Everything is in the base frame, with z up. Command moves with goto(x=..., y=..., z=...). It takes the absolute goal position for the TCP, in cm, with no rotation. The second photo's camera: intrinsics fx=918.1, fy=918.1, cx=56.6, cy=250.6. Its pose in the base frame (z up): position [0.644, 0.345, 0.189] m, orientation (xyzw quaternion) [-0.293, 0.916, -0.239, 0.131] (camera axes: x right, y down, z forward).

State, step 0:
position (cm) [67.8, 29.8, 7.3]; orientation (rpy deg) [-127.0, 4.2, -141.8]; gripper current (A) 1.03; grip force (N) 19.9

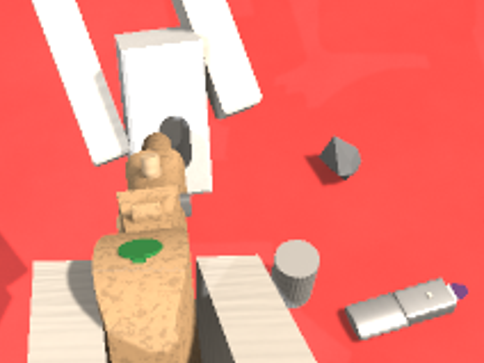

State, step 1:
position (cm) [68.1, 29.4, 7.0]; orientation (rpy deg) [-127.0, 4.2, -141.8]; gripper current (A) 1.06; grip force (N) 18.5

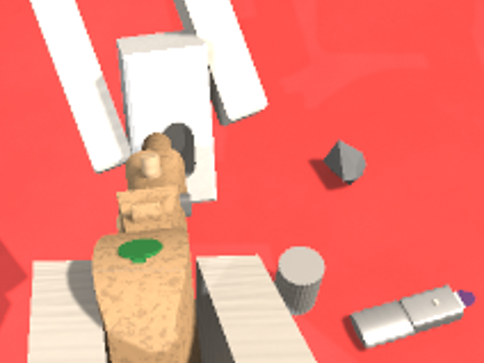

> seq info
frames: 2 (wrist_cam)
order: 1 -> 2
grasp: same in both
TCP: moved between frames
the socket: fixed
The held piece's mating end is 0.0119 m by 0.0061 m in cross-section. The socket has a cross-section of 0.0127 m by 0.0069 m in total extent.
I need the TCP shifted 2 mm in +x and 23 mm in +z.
goto(x=68.3, y=29.4, z=9.3)
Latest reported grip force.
18.5 N
